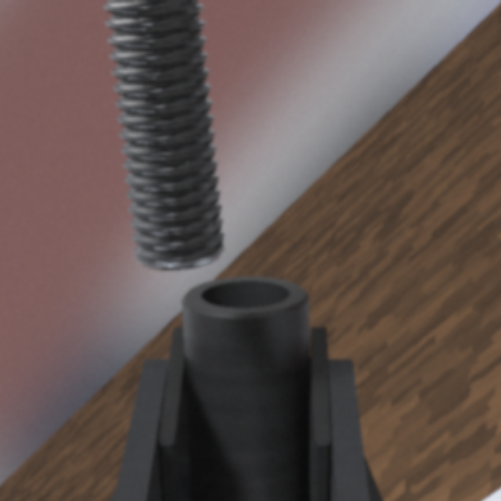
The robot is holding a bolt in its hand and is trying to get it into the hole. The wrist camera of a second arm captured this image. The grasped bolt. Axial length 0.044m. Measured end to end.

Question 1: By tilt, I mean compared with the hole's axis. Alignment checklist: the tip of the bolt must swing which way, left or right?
left
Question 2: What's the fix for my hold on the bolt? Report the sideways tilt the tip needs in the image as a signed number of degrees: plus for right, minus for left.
-3°
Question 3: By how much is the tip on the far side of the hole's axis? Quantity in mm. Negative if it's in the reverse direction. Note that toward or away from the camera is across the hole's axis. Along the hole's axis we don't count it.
-18.6
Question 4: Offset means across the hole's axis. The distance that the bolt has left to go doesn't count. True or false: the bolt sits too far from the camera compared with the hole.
False
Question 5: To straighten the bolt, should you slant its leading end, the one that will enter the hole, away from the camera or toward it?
toward
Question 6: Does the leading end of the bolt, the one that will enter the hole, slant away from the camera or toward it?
away
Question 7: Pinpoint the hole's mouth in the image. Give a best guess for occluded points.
(245, 294)
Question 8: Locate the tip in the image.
(180, 255)
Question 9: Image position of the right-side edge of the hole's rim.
(289, 292)
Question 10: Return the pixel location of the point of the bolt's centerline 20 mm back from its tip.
(154, 17)
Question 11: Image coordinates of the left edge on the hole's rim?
(201, 295)
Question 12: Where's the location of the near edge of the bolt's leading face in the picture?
(180, 271)
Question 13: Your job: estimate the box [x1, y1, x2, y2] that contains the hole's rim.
[201, 280, 289, 308]
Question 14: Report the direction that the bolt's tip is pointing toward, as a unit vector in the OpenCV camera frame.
[0.06, 0.89, 0.46]
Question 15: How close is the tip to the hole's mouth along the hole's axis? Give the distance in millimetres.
9.7 mm
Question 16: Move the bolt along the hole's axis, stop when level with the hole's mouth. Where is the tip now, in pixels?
(185, 360)
